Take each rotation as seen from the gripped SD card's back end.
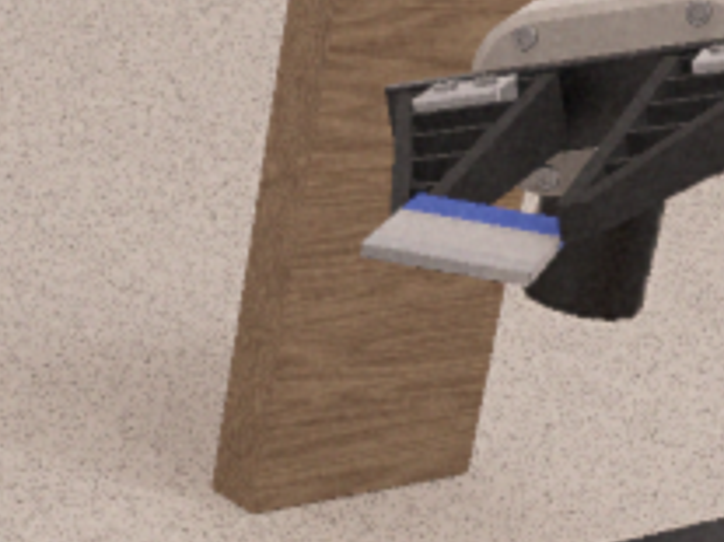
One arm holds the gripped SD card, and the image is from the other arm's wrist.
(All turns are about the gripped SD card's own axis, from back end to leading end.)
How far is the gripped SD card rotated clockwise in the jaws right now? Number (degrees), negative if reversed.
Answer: -17

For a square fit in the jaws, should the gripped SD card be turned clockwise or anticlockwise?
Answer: Clockwise
